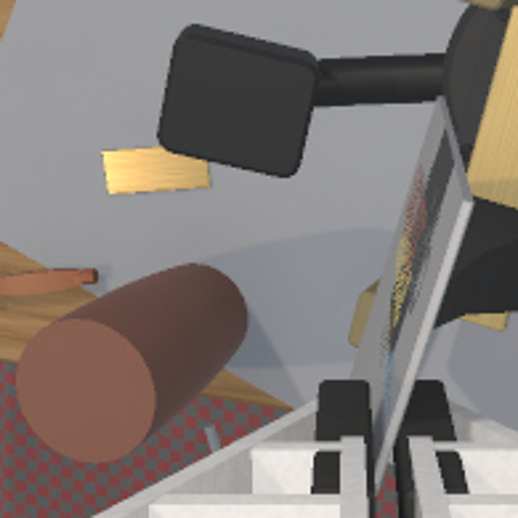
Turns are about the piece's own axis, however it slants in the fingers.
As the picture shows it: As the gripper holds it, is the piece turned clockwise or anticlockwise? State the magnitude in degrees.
clockwise, 16.7 degrees
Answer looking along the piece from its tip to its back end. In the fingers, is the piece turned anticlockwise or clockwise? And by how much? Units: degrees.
anticlockwise, 16.7 degrees
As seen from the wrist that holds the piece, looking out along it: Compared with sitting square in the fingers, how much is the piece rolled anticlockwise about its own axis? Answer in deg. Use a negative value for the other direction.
-16.7
